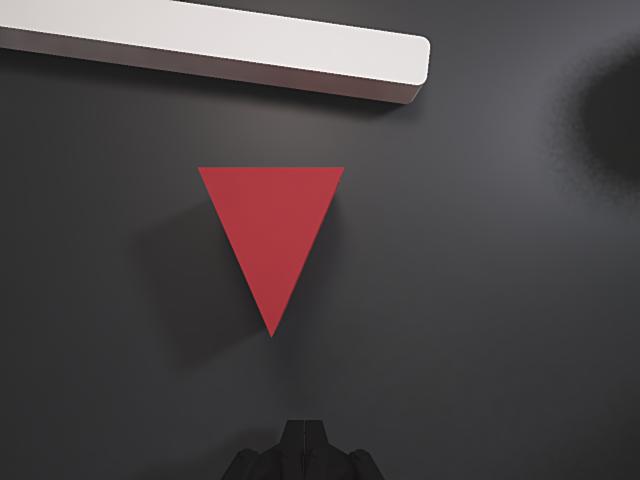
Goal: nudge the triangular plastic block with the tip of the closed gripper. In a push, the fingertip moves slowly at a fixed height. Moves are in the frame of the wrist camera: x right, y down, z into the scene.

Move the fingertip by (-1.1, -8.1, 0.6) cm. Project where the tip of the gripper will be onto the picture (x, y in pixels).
(280, 250)

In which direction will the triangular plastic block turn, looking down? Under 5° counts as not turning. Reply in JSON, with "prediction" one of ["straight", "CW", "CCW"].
{"prediction": "CW"}
